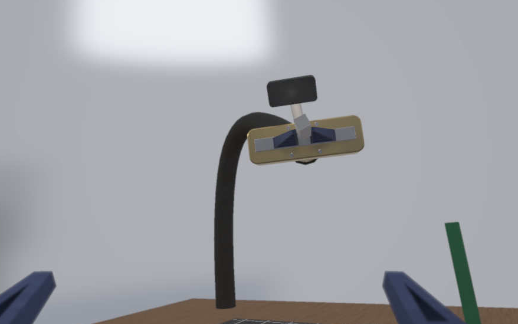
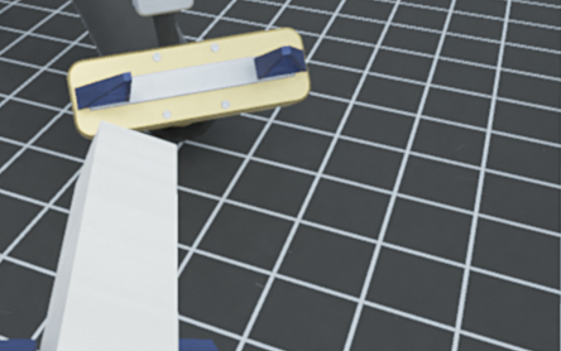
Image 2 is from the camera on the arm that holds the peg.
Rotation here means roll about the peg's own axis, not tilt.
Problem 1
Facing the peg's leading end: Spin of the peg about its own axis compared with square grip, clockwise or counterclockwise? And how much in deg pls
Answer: 21° counterclockwise

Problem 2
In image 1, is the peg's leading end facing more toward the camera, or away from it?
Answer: toward

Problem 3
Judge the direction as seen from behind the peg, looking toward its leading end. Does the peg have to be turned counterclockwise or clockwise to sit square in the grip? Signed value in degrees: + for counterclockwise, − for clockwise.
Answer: 21
